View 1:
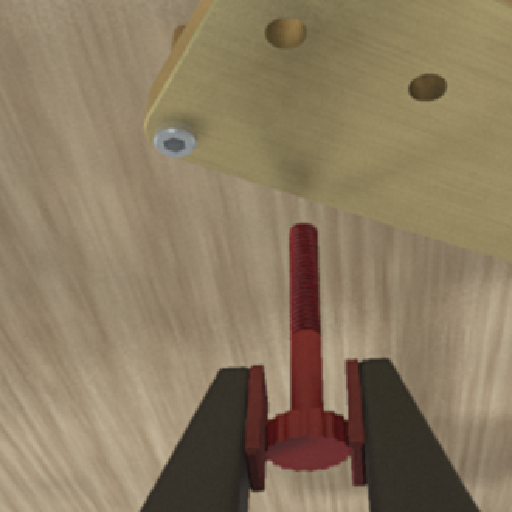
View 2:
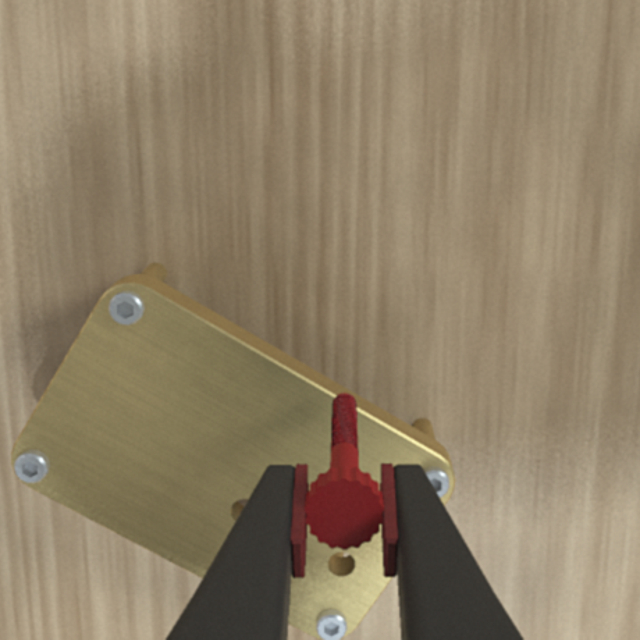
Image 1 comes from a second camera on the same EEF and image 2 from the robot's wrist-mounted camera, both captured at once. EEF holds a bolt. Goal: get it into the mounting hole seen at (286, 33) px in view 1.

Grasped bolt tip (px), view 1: [303, 230]
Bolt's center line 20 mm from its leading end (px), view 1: [305, 337]
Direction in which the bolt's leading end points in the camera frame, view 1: [-0.04, -0.71, 0.71]
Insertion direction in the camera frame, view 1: [-0.04, -0.71, 0.71]
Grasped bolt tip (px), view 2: [344, 403]
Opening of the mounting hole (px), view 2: [341, 564]
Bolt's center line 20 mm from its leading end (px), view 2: [344, 455]
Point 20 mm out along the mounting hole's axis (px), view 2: [341, 631]
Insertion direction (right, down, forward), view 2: [-0.02, -0.22, 0.98]
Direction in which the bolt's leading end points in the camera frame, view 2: [-0.02, -0.22, 0.98]
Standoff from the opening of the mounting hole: 5.2 mm
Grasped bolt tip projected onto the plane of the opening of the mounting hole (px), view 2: [344, 392]
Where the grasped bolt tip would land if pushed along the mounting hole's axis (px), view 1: [302, 205]

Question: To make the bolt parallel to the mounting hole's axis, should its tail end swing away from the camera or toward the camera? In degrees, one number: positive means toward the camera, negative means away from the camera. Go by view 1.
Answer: 0

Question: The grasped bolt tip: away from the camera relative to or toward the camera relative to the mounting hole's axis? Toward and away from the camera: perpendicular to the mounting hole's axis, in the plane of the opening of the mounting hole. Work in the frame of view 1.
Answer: Away

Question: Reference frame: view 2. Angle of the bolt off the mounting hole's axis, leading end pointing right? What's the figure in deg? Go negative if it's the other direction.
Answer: 0
